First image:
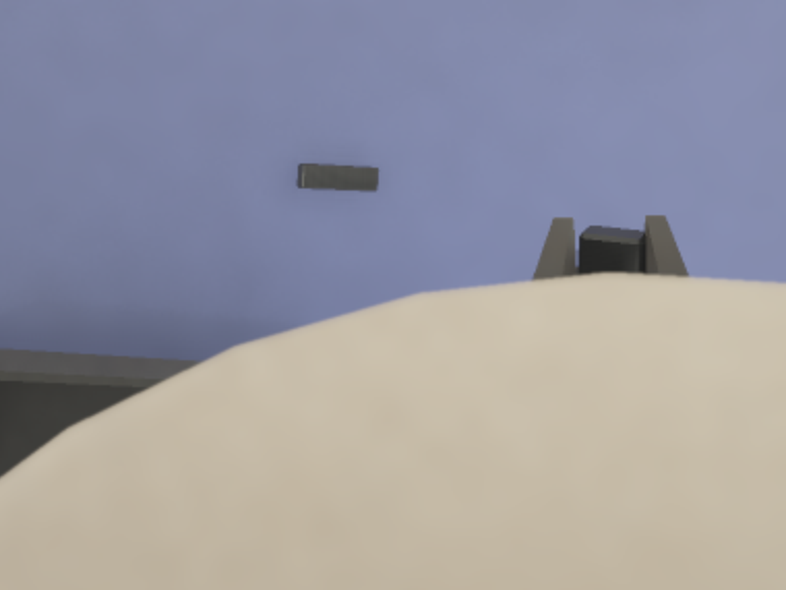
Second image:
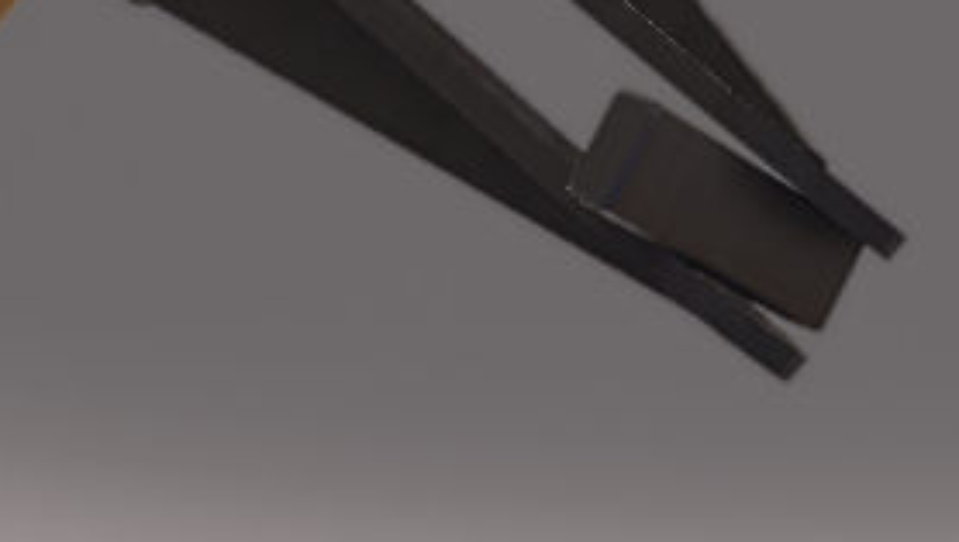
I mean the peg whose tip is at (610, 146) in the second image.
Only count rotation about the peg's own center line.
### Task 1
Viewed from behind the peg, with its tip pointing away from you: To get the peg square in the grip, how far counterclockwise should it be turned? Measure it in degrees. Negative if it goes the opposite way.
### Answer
13

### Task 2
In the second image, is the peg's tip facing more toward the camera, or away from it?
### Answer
Toward

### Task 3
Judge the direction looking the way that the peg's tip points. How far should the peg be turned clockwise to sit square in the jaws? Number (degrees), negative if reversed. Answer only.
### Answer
-13

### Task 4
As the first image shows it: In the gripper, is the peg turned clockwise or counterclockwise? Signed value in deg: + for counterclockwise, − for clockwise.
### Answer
-13

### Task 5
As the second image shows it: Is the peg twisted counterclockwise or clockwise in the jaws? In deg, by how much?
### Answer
Counterclockwise, 13°
